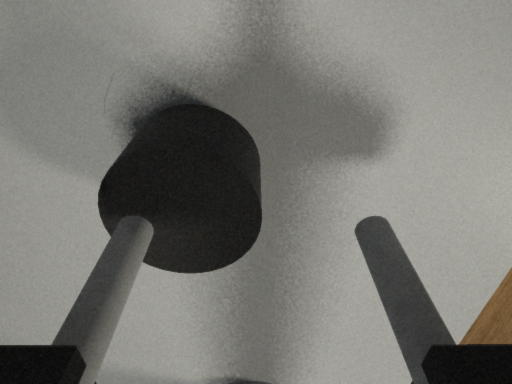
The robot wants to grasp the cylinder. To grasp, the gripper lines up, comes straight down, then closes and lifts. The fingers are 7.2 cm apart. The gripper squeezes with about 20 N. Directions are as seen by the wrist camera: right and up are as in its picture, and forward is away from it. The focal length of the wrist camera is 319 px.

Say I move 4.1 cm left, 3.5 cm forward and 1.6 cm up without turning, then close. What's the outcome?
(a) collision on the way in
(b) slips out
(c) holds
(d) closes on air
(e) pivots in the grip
a

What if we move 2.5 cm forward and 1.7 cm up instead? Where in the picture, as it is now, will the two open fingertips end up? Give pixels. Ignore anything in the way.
(172, 181) and (336, 181)

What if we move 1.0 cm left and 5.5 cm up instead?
(125, 75) and (325, 75)
